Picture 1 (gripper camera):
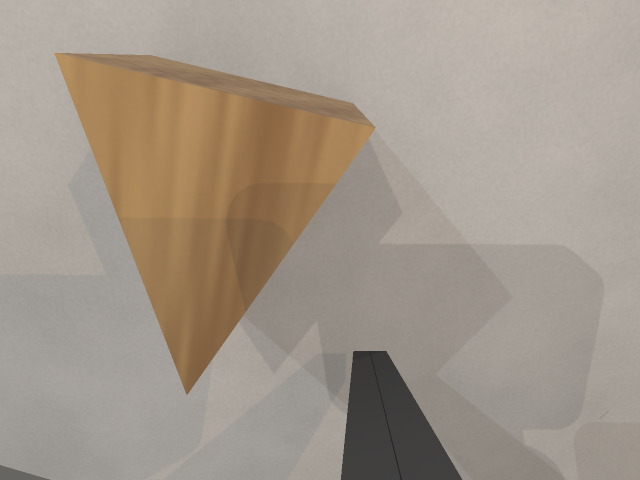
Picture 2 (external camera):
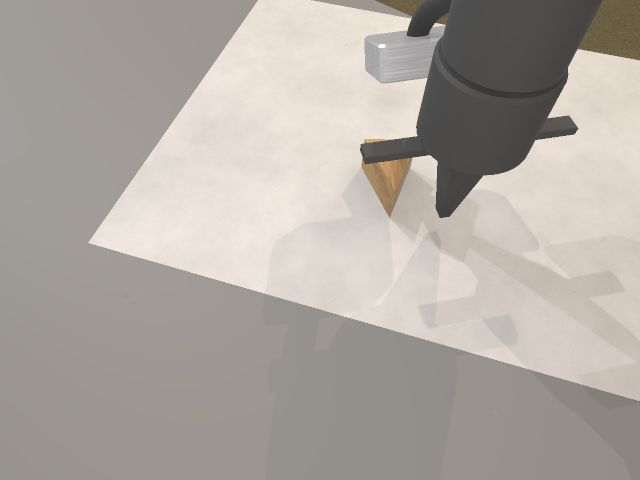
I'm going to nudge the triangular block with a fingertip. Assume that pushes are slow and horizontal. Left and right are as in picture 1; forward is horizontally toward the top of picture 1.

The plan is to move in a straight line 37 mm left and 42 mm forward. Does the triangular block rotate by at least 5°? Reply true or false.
true

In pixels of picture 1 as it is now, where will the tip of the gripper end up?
(183, 193)

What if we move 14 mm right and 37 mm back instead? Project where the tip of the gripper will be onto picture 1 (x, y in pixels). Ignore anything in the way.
(414, 470)

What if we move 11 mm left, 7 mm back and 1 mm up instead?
(319, 389)

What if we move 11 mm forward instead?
(370, 324)

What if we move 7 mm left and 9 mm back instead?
(336, 394)

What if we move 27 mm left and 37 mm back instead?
(261, 471)
